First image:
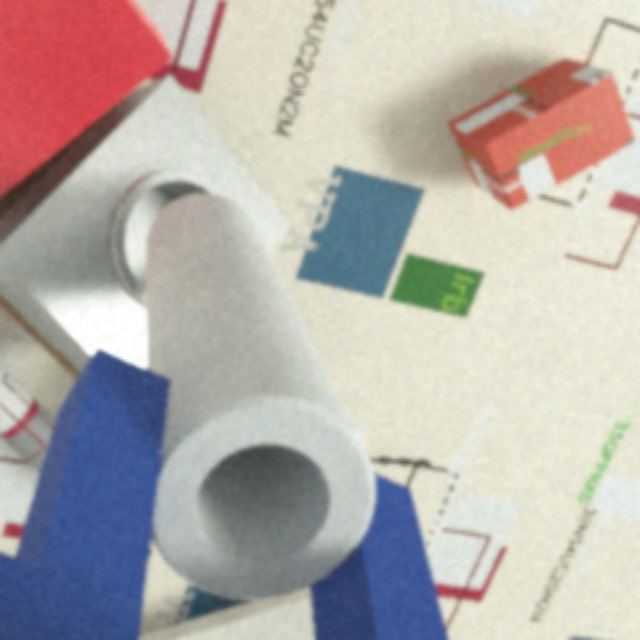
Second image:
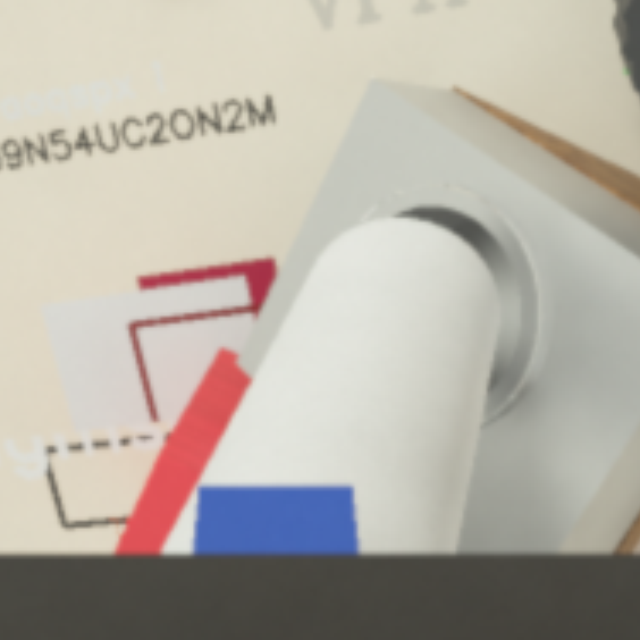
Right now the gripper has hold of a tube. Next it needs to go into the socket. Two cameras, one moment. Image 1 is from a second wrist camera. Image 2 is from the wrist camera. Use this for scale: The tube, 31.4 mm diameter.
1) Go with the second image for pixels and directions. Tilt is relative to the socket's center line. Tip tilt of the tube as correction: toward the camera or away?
As correction, the tip should be tilted 24.3° toward the camera.

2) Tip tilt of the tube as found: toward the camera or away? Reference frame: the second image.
As found, the tip is tilted 24.3° away from the camera.

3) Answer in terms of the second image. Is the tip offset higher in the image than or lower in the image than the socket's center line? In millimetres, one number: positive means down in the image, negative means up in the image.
-0.4

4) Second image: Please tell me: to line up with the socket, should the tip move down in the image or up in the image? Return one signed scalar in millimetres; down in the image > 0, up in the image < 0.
0.4

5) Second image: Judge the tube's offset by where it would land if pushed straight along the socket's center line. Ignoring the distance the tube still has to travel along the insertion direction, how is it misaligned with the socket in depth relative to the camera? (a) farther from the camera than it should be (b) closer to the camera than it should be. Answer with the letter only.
b

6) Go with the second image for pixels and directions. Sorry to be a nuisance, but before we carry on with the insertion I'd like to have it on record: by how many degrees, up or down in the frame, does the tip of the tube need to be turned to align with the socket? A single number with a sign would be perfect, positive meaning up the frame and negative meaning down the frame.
-23.2°

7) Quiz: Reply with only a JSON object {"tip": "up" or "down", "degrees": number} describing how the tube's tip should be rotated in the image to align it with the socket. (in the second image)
{"tip": "down", "degrees": 23.2}

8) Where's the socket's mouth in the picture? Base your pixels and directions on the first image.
(181, 241)

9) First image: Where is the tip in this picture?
(202, 249)

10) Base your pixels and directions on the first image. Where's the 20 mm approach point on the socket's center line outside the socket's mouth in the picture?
(220, 239)

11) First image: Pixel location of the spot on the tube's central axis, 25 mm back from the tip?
(210, 279)

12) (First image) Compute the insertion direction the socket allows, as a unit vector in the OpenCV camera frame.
[-0.57, 0.06, 0.82]

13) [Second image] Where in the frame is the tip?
(401, 310)

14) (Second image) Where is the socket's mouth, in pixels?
(429, 310)

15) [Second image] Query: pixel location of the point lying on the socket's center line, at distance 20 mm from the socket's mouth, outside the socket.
(357, 315)

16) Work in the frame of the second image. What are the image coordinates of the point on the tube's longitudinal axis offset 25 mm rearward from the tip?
(376, 380)

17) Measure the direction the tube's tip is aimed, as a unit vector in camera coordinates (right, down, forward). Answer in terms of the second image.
[0.23, -0.43, 0.87]

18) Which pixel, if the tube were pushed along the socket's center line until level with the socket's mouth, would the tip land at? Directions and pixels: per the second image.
(440, 307)

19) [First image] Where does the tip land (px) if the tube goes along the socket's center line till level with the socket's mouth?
(181, 250)

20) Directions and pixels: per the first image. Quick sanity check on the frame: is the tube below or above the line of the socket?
Below

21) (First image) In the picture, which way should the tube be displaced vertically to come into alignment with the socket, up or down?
Up
